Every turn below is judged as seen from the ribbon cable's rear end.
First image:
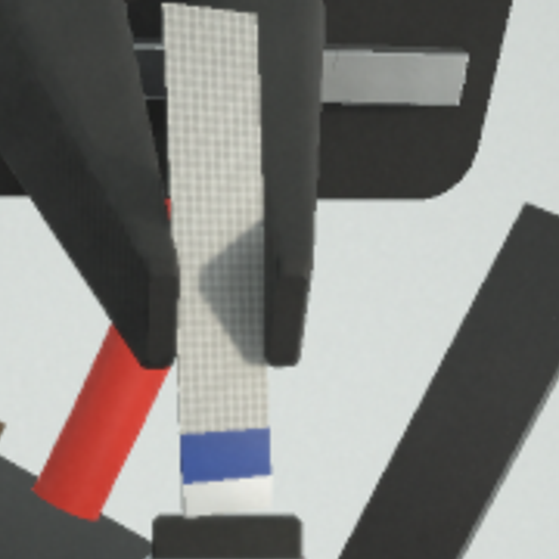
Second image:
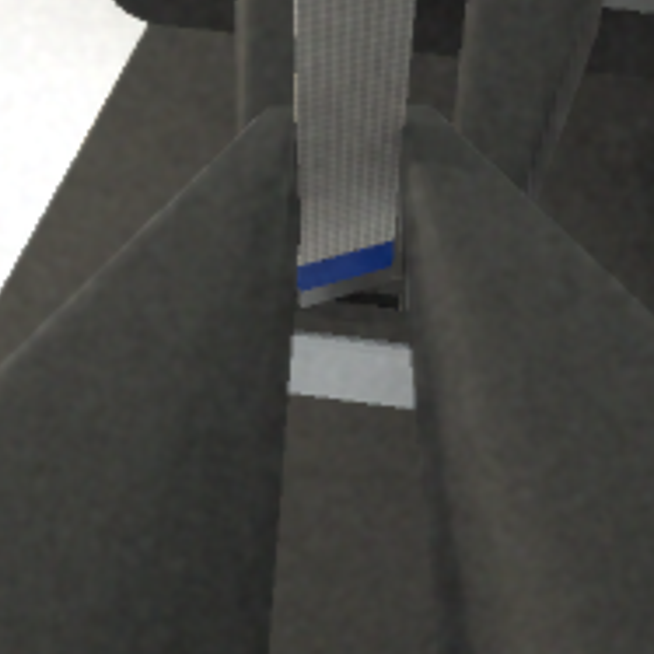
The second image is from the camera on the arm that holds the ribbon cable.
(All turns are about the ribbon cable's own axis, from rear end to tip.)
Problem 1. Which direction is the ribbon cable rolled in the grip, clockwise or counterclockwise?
counterclockwise

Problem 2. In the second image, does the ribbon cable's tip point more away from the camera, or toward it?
away

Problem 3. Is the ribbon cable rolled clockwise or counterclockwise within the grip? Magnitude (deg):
counterclockwise, 18 deg
